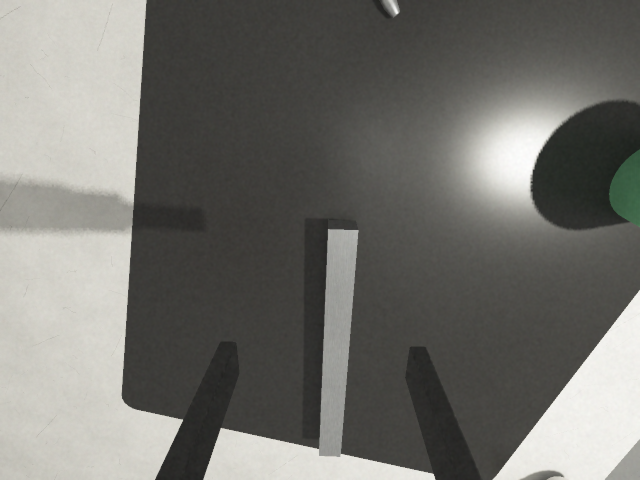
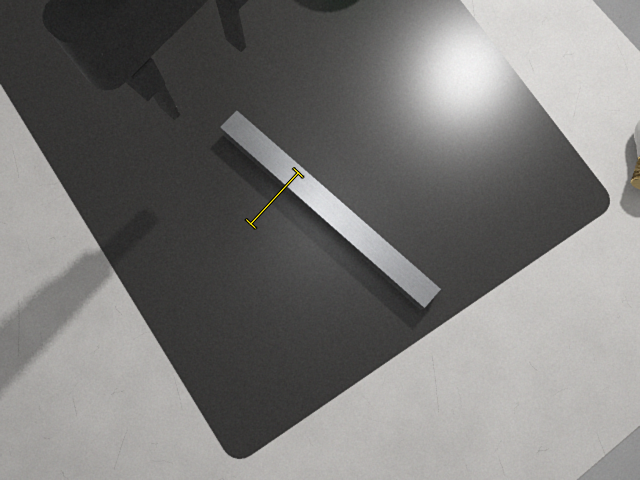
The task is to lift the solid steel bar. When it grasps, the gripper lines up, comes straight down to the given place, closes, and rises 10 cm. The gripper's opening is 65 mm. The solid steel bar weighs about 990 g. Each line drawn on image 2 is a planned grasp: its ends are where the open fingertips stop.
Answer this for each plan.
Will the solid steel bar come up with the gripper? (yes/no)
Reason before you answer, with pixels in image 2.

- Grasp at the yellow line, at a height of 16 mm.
Open fingertips: [250, 223] and [298, 172]
Way in: a finger hits the solid steel bar at [295, 162].
Answer: no
